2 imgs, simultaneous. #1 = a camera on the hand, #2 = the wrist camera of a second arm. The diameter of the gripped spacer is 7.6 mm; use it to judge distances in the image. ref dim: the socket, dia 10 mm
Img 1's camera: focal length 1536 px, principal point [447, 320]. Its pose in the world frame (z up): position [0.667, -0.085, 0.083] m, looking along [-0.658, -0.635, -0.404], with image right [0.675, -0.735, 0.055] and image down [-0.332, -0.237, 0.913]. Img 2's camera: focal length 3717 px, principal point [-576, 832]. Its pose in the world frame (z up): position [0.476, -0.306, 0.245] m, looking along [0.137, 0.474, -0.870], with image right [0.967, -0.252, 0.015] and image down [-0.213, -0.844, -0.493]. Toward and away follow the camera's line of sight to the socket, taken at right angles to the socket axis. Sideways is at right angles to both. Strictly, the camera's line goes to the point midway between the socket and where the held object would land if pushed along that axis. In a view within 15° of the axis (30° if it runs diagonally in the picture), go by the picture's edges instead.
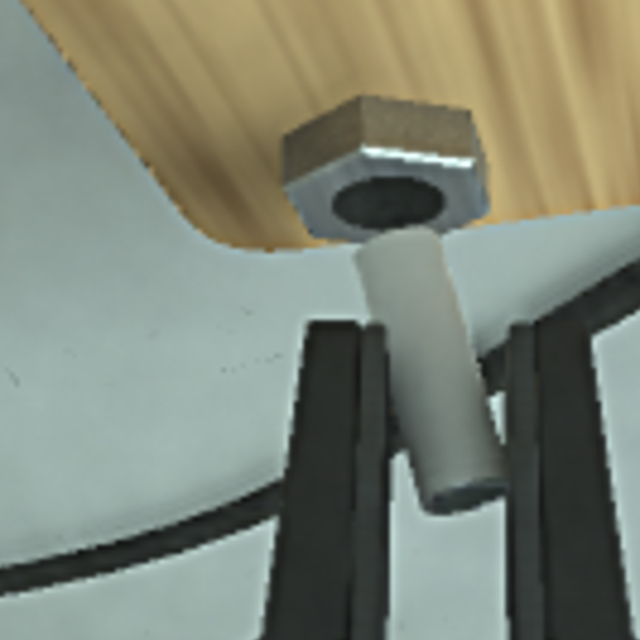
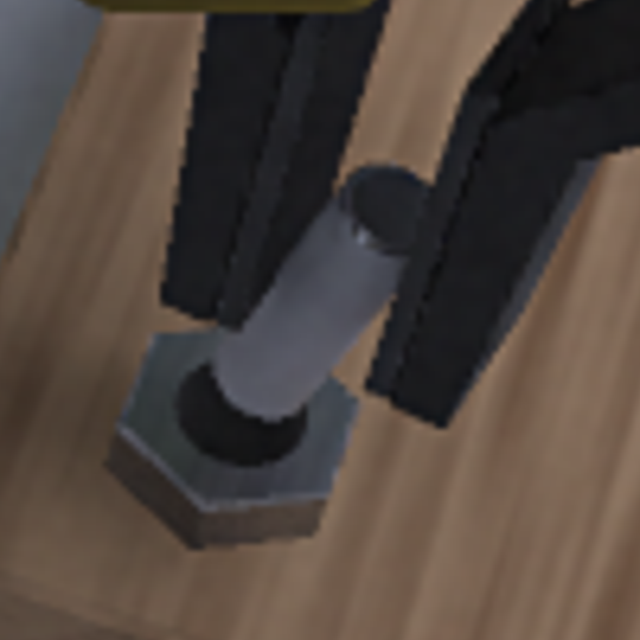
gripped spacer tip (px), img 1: [396, 249]
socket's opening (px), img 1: [388, 204]
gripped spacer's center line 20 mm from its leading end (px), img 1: [458, 465]
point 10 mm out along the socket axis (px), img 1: [393, 308]
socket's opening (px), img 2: [241, 411]
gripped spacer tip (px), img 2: [262, 373]
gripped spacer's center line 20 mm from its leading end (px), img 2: [375, 230]
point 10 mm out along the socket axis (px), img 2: [269, 330]
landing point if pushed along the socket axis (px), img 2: [249, 410]
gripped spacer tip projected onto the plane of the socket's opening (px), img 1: [394, 201]

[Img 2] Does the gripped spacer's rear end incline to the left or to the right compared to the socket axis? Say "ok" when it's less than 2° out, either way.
right

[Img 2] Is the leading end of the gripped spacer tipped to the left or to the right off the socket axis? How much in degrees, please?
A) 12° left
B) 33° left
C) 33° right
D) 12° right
A

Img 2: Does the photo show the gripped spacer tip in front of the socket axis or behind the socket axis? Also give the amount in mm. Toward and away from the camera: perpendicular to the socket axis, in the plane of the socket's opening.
0 mm

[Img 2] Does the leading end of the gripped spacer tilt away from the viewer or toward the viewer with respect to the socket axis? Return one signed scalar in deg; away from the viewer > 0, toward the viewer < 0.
3
